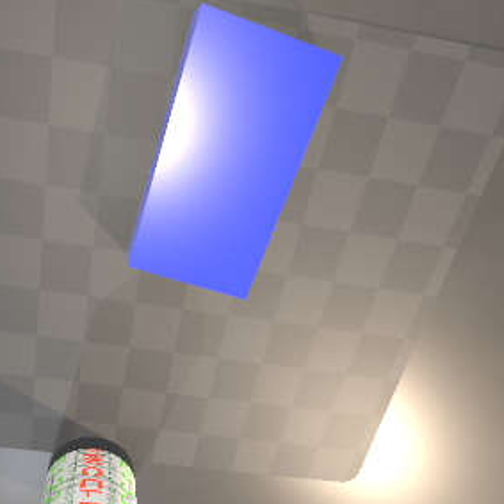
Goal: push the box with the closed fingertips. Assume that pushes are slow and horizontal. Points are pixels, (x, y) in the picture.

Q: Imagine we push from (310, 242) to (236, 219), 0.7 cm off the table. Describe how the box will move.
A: It slides, and turns clockwise by about 15° (seen from above).
